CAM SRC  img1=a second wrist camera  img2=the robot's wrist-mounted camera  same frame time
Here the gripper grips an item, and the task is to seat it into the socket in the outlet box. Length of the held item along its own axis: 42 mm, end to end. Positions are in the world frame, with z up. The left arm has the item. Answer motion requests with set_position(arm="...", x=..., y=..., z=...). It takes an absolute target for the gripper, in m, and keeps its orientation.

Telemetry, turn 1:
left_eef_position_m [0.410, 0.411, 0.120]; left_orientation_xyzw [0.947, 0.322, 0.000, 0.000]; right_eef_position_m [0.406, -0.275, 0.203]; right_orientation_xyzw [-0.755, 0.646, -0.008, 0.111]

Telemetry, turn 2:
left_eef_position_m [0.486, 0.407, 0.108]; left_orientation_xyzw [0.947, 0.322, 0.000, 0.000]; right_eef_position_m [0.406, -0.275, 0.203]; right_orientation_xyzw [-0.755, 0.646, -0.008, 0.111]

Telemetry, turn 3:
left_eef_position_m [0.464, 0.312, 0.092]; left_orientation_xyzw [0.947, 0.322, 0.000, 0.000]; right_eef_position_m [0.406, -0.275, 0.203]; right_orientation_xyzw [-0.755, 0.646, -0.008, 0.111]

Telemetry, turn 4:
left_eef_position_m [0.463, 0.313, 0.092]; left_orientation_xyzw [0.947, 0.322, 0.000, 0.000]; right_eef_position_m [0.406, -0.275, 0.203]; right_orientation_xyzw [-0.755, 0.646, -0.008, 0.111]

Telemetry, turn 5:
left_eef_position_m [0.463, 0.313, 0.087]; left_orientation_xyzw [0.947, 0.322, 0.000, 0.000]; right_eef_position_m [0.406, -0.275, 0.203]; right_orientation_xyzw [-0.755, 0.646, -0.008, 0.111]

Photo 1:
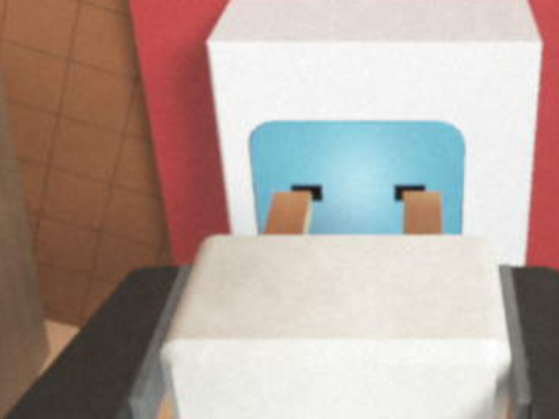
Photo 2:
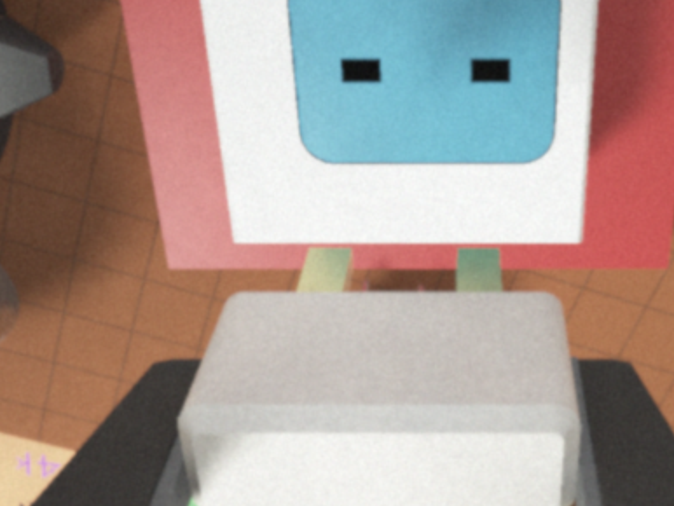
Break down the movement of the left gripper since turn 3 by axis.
[-0.001, 0.001, -0.005]
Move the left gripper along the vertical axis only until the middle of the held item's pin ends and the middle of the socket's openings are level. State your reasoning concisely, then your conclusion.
Now at [0.463, 0.313, 0.087]
Move by [0.000, 0.000, -0.028]
x: 0.463 + 0.000 = 0.463
y: 0.313 + 0.000 = 0.313
z: 0.087 - 0.028 = 0.059
Answer: set_position(arm="left", x=0.463, y=0.313, z=0.059)
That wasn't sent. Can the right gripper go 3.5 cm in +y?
set_position(arm="right", x=0.406, y=-0.240, z=0.203)
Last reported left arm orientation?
[0.947, 0.322, 0.000, 0.000]
